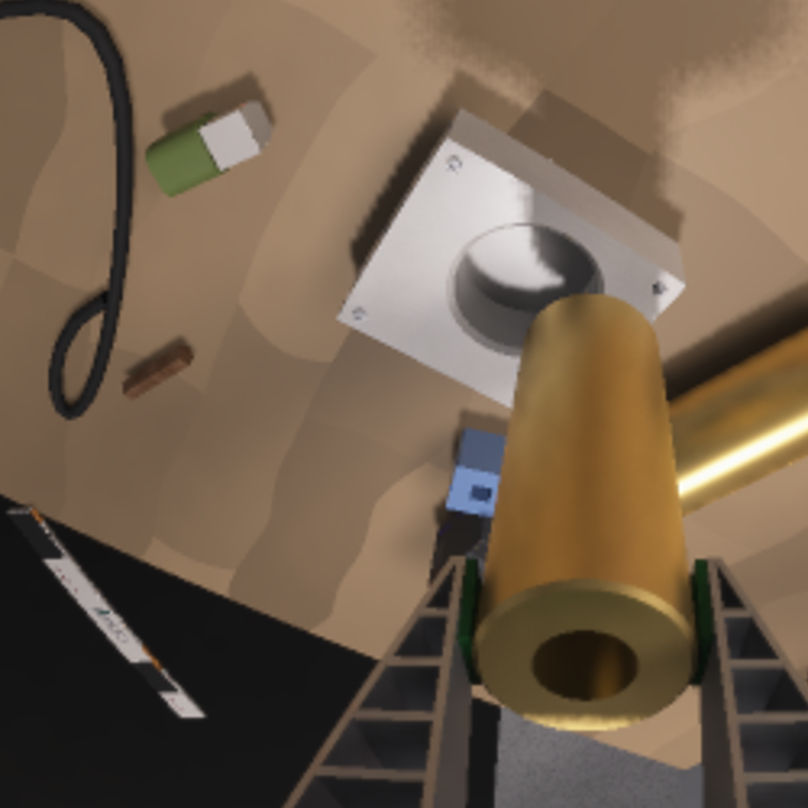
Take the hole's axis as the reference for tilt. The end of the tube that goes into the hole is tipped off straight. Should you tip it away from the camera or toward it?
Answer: toward
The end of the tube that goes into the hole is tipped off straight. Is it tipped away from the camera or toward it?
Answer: away
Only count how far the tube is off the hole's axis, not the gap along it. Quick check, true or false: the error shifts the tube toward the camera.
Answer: False
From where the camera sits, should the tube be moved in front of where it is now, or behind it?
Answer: in front
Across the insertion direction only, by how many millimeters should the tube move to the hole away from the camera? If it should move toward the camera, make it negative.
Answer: -9 mm
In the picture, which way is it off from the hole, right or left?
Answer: right
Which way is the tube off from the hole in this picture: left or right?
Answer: right
